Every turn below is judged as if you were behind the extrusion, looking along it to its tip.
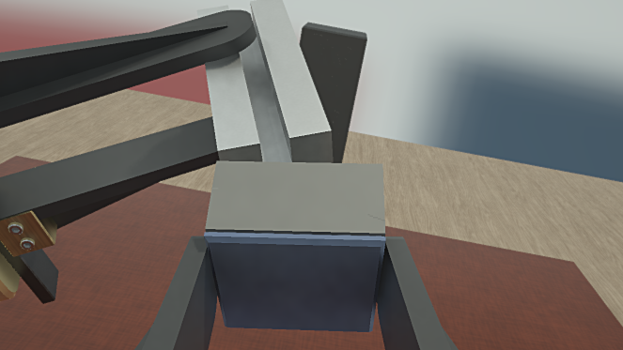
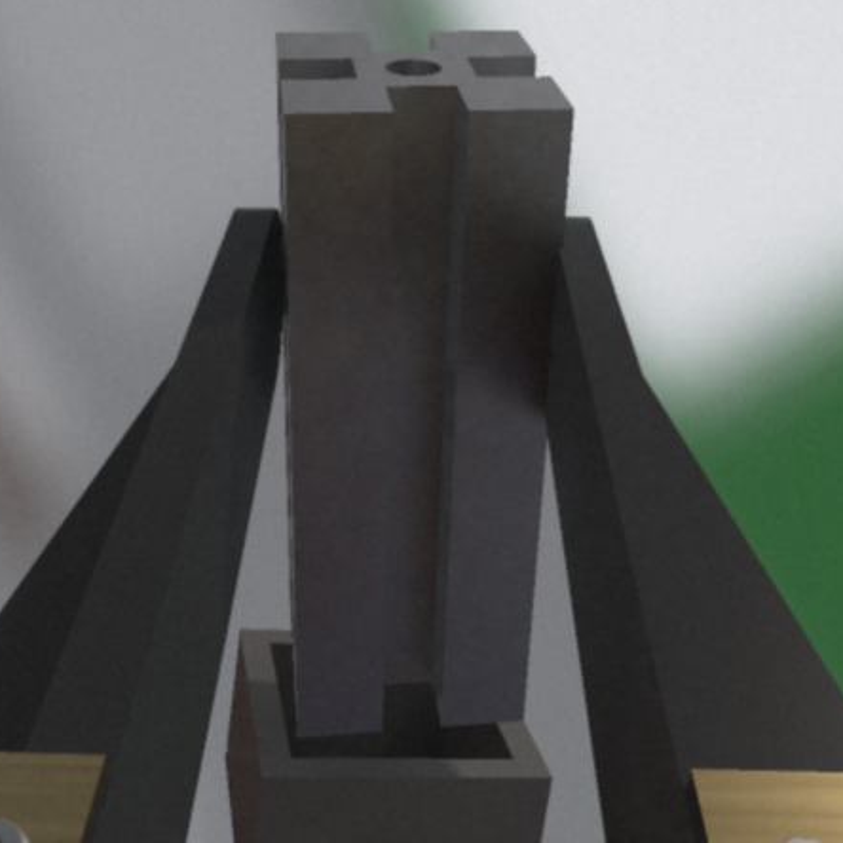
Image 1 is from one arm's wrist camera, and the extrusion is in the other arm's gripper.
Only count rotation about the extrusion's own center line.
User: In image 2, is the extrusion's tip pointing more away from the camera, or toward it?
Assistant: Away
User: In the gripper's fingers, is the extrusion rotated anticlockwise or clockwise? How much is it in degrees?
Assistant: 8° anticlockwise
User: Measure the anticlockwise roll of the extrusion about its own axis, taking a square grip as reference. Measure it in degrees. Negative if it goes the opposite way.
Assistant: 8
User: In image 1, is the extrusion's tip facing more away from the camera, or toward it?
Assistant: Toward
